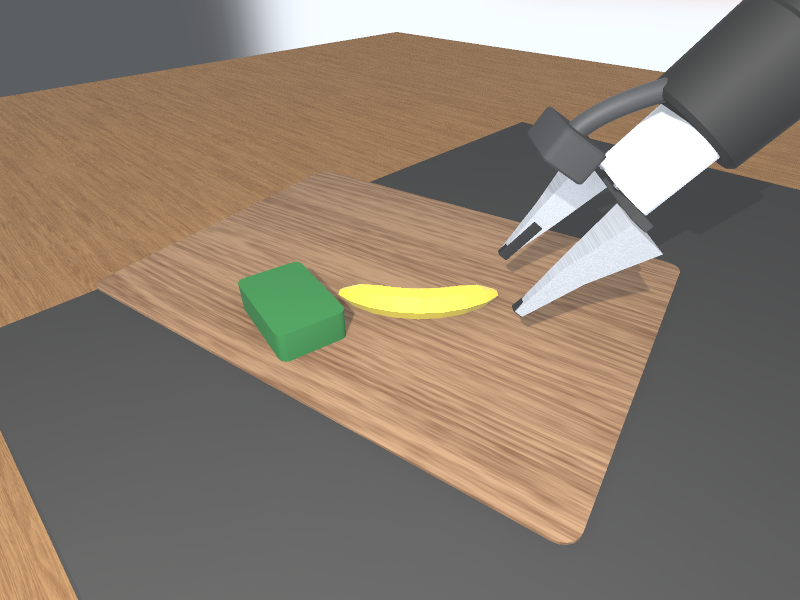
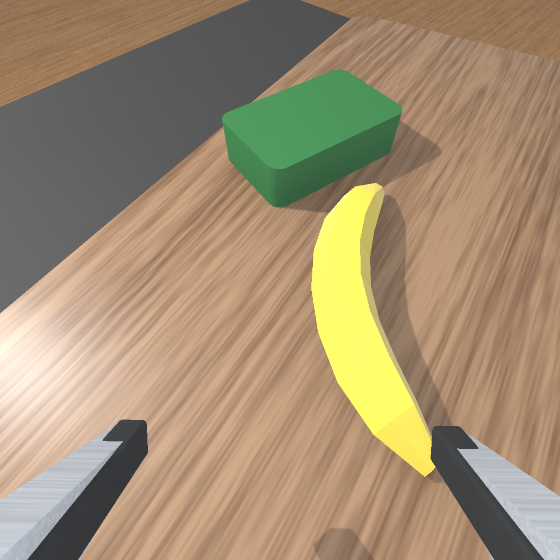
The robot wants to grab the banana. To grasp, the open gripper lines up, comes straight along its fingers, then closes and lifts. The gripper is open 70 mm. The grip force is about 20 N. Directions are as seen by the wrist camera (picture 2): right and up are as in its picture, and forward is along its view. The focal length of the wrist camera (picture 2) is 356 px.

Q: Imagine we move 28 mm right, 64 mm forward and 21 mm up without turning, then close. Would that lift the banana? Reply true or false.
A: true

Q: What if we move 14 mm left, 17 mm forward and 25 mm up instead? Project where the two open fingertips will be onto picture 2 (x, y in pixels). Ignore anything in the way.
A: (124, 327) and (359, 330)

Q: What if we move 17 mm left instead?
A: (82, 436) and (363, 442)

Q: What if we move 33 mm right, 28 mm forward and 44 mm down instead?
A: (280, 534) and (495, 540)

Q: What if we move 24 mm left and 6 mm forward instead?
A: (66, 427) and (329, 432)

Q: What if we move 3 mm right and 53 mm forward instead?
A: (206, 378) and (382, 381)

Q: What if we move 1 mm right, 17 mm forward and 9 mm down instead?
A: (172, 442) and (409, 447)
